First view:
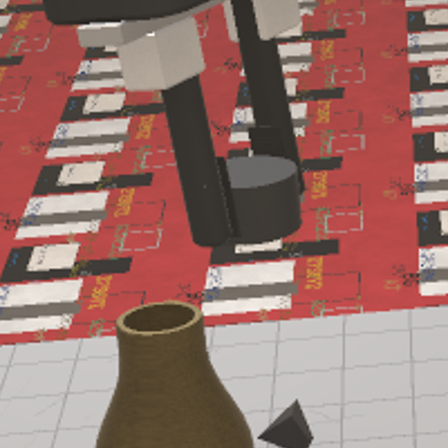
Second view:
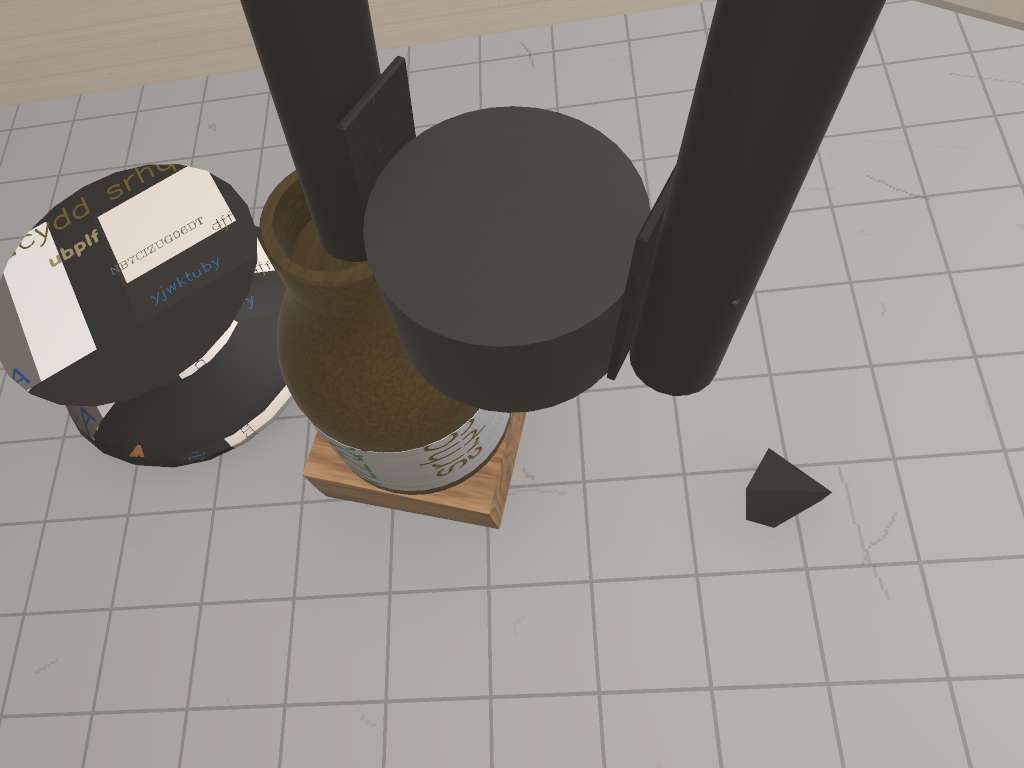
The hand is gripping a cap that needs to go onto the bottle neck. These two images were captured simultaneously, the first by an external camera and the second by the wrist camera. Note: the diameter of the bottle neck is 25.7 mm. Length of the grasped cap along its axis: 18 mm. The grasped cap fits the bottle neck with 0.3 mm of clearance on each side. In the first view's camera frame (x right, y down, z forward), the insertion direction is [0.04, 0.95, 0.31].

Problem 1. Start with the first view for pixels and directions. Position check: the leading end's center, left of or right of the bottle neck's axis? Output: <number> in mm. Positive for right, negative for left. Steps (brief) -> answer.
Leading end at (251,228), bottle neck at (159,317)
Gap along the axis ≈ 15.7 mm
Pushed straight on, it lands at (256,275)
Its miss has a component of 100.7 px right
Scale that way ≈ 3.35 px/mm
Offset = 100.7 / 3.35 = 30.1 mm
Answer: 30.1
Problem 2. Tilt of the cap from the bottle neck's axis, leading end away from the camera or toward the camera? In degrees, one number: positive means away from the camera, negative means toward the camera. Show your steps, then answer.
If it were straight, the cap would be seen about 70° from end-on
It's seen about 70° from end-on
Its back end leans 70 - 70 = 0°
Answer: 0
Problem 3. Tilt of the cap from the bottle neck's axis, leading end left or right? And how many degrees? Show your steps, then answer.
Leading end at (251,228)
10 mm back along its center line: (248,197)
If it were straight, that would be at (248,197)
The difference has a component of 0.2 px left
At about 3.3 px/mm, that's 0.2 / 3.3 = 0.1 mm
Its back end leans asin(0.1 / 10) = 1° that way, so its leading end points right
Answer: right, 1 deg
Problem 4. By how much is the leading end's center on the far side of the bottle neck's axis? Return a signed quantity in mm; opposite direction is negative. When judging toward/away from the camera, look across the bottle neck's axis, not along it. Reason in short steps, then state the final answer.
The first view: leading end at (251,228), bottle neck at (159,317)
The second view: leading end at (514,302), bottle neck at (336,216)
Let g be the gap along the axis, d the offset away from the first view's camera, and s the offset to the right in the first view
s ≈ 30.1 mm
In the first view it looks 23.9 mm out along the axis: 0.93 g + 0.38 d - 0.01 s = 23.9
In the second view it looks 16.5 mm across the axis (right is positive): 0.96 d - 0.27 s = 16.5
Solving: g = 15.5 mm, d = 25.7 mm
Answer: 25.7
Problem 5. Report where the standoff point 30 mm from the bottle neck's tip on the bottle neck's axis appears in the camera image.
(148,222)
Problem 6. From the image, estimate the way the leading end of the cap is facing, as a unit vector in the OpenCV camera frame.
[0.05, 0.95, 0.31]
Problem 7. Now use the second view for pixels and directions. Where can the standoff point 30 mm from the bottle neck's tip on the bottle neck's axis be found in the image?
(274,76)
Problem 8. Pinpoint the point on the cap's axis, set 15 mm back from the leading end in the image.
(507,235)
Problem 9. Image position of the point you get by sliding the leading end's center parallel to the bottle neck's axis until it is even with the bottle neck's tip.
(519,354)
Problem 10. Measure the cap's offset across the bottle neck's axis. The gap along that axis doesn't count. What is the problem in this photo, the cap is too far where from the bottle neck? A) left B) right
B
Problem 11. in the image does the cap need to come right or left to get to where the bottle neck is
left
